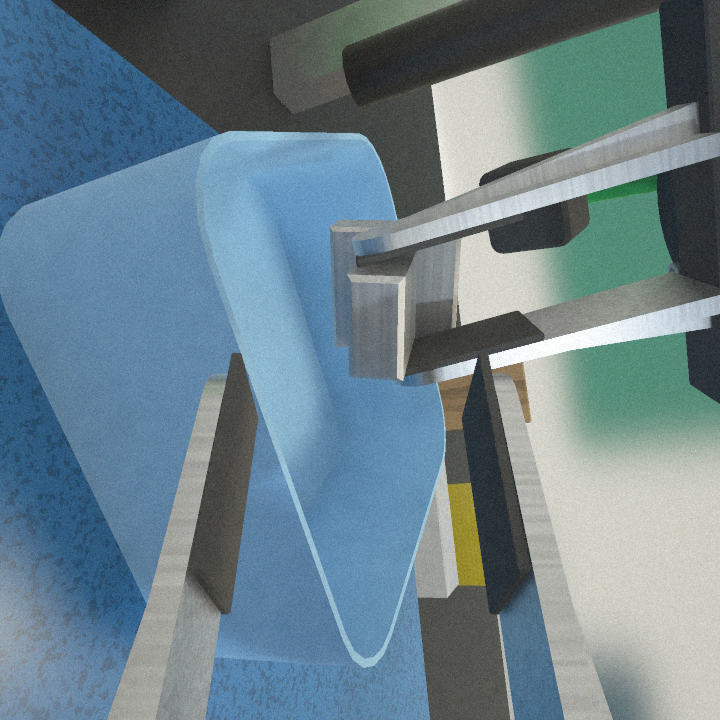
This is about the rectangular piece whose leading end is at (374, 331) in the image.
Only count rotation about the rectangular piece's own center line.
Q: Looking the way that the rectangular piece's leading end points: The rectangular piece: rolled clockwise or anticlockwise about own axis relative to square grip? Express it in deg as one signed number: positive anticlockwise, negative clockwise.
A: +16
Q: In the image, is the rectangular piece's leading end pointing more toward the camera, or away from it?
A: Toward
